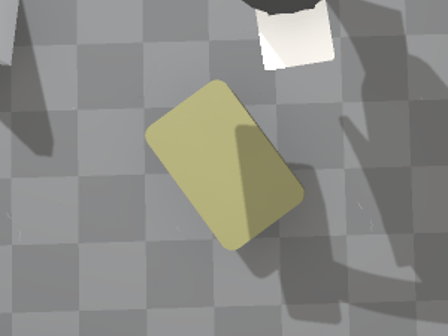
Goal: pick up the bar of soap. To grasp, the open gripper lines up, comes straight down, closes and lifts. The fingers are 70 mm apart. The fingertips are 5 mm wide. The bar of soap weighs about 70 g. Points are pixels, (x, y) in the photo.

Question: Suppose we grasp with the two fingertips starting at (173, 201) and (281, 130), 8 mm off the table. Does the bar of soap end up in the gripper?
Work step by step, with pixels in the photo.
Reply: Way in: clear.
The fingers overlap it by 15 mm from their tips.
Width at the pads: 49 mm
Once gripped, the pads press on it head-on.
Weight: about 70 g
Center of mass: (228, 165), 1 mm horizontally from the middle of where it's gripped
The pads can hold that.
Answer: Yes.
